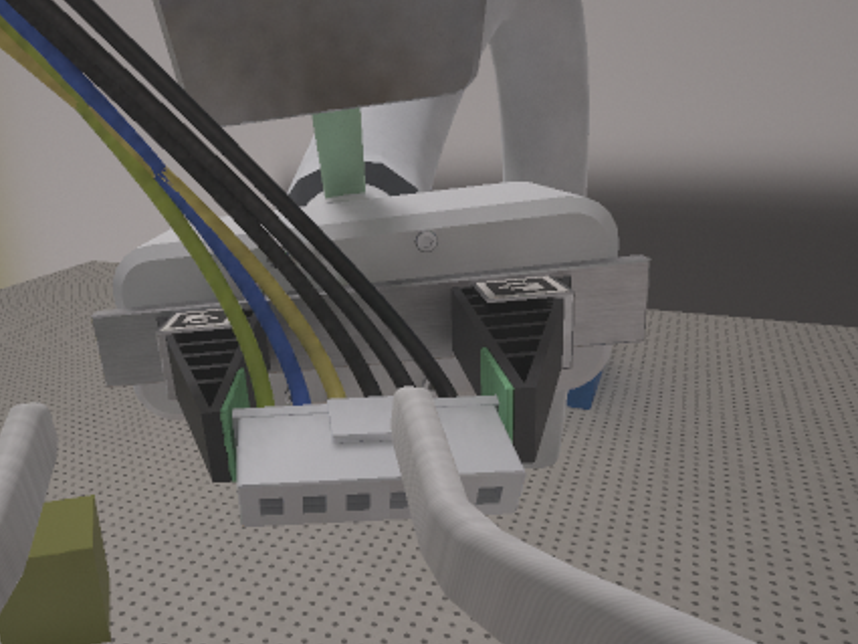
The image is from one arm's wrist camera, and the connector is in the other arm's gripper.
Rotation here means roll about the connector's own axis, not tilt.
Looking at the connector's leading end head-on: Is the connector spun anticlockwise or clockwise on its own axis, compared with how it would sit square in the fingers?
Clockwise
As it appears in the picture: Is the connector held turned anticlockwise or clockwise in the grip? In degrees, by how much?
6° clockwise
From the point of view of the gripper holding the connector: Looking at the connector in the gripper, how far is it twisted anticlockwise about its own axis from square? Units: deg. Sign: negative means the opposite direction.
6
